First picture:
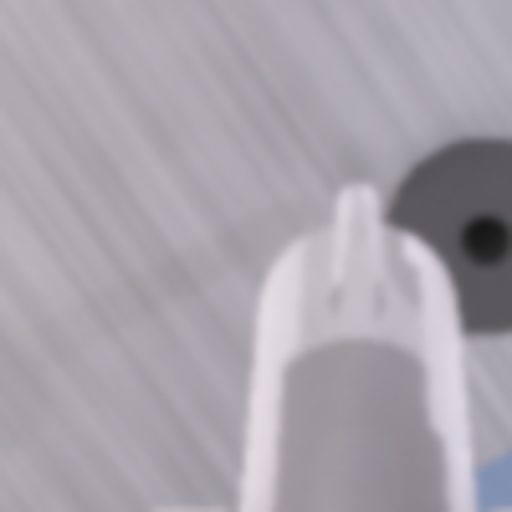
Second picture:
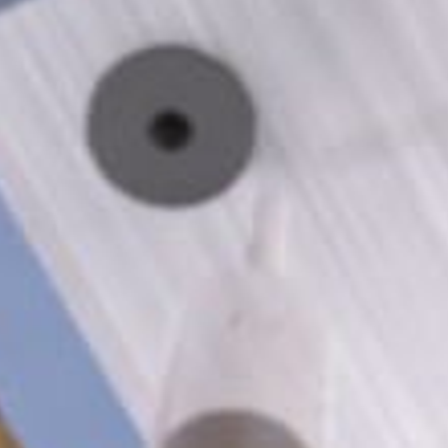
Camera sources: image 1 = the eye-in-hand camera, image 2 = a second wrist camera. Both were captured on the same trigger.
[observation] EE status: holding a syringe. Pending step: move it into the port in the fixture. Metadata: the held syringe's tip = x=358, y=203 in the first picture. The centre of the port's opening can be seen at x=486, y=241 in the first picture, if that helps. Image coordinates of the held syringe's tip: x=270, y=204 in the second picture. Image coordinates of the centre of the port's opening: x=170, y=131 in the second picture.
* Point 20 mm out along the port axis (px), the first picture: x=497, y=330
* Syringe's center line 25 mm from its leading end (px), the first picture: x=358, y=316
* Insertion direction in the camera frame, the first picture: [0.00, -0.42, 0.91]
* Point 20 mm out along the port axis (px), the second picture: x=146, y=229
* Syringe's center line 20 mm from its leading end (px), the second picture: x=256, y=311
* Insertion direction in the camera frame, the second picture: [0.05, -0.40, 0.92]
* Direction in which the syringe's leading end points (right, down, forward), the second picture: [0.05, -0.40, 0.92]
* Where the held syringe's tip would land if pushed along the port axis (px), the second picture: x=272, y=187
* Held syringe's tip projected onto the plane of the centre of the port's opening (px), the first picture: x=358, y=188
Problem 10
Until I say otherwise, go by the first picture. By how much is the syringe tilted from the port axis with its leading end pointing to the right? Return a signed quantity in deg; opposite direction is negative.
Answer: 0
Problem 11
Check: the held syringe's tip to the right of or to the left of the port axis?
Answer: Left
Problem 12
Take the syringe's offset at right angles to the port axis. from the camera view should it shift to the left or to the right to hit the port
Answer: to the right
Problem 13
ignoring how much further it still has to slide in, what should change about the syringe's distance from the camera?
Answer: make it farther
